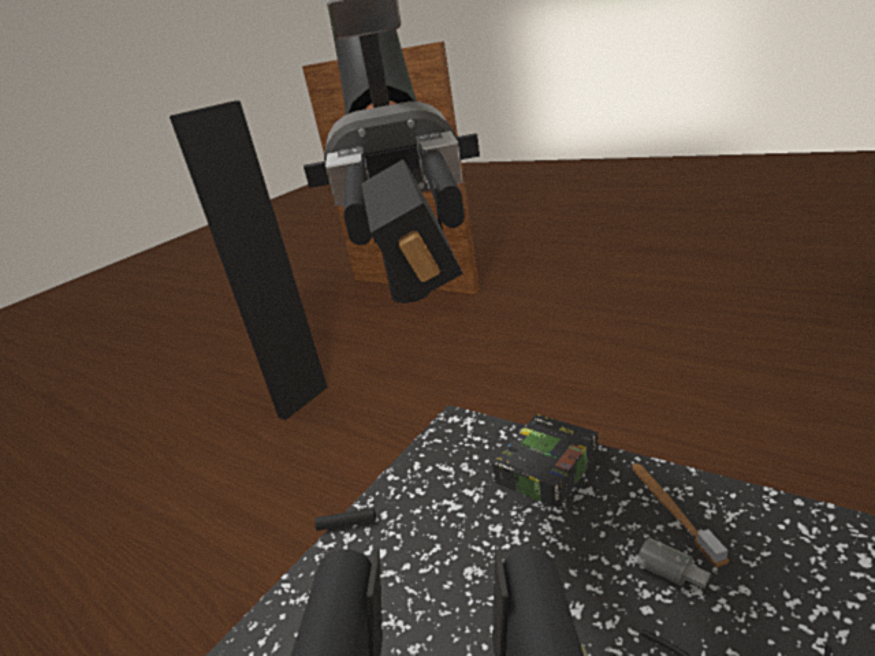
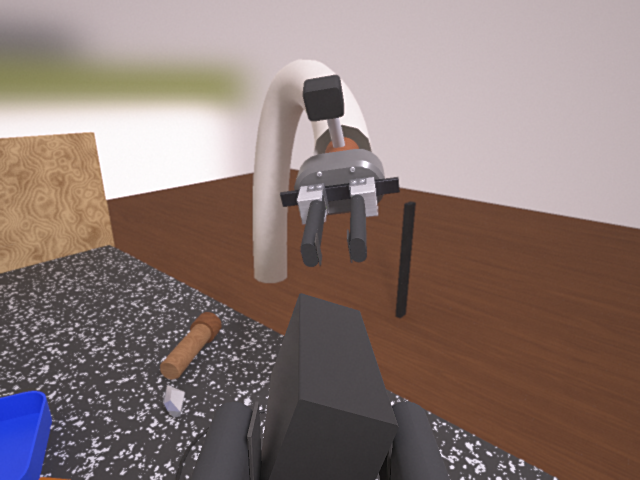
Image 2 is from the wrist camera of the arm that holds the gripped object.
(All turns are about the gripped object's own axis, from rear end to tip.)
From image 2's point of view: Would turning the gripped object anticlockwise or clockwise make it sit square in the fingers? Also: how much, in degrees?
Anticlockwise, 19°
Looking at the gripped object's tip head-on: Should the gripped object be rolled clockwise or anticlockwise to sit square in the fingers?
Clockwise
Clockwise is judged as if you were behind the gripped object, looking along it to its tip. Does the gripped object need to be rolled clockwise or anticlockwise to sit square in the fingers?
Anticlockwise
